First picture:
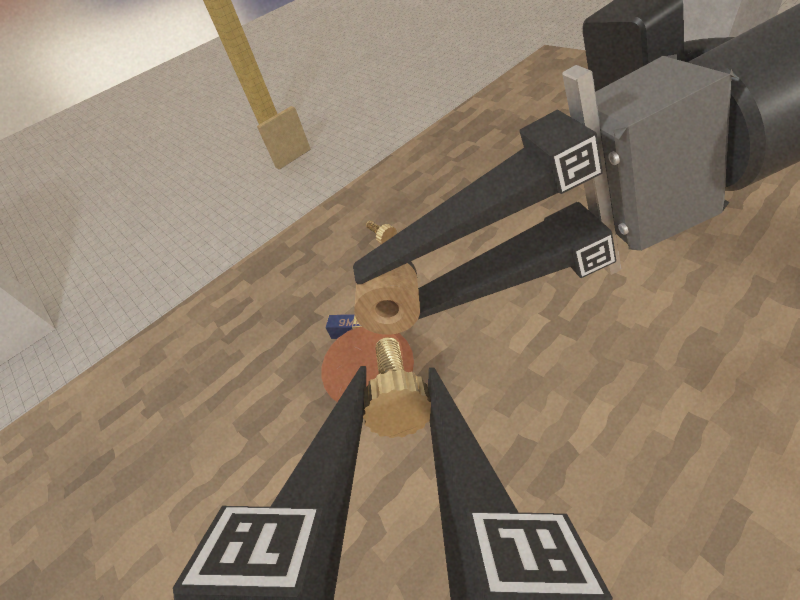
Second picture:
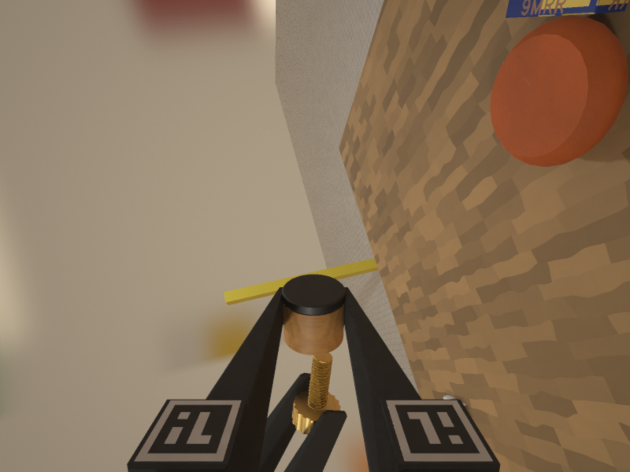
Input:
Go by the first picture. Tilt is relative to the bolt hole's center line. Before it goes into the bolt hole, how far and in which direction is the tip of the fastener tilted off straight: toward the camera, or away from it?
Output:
10° away from the camera

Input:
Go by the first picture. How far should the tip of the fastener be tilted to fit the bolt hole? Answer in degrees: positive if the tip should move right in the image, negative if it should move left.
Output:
+6°

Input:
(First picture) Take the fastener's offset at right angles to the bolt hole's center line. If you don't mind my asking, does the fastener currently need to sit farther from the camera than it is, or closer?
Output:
closer
